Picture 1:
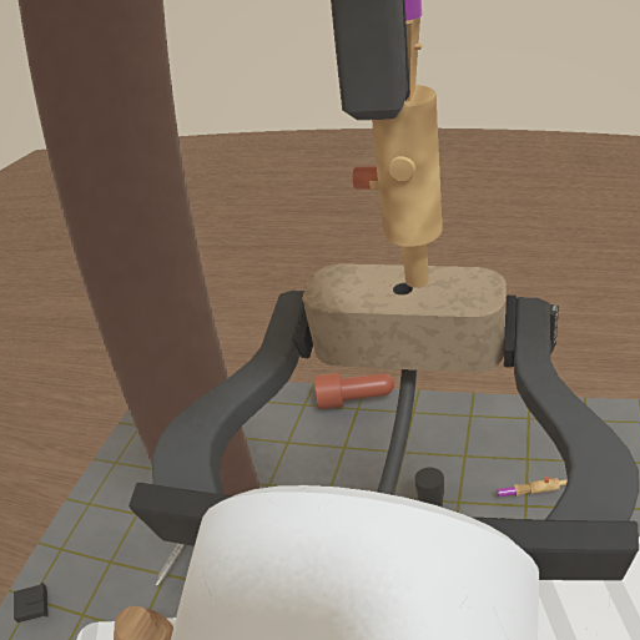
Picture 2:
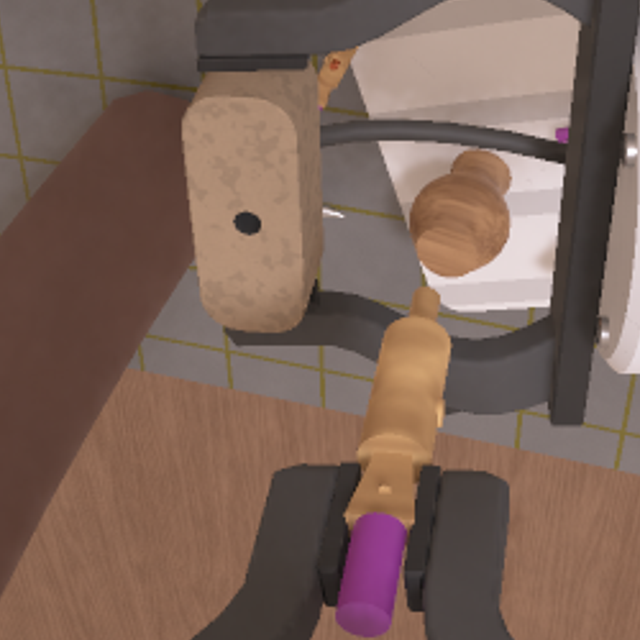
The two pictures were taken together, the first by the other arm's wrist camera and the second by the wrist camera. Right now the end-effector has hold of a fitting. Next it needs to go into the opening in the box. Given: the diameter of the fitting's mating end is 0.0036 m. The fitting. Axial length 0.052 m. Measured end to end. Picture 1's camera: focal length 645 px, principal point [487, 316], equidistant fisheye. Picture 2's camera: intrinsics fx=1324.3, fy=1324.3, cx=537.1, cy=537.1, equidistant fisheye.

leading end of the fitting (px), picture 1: [417, 280]
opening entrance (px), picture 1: [402, 288]
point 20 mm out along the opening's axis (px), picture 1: [394, 207]
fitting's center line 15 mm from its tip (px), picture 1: [410, 193]
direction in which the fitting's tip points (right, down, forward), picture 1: [0.00, 0.77, 0.64]
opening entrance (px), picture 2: [247, 223]
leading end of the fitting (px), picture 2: [426, 296]
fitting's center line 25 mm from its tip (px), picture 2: [399, 432]
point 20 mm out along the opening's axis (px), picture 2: [214, 307]
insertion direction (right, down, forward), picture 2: [0.07, -0.75, 0.65]
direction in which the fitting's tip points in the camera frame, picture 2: [0.07, -0.75, 0.65]
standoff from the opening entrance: 25.1 mm
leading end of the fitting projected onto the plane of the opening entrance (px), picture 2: [449, 187]
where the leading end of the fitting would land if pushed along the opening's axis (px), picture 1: [427, 394]
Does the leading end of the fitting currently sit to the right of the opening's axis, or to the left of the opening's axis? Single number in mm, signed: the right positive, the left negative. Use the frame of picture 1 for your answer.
2.7
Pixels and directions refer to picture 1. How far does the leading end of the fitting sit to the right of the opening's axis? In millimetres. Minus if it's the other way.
2.7
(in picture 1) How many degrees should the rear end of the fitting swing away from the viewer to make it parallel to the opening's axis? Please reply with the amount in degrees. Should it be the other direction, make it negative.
0
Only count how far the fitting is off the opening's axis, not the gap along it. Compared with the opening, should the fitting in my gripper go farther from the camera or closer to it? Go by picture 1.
It should go farther from the camera.
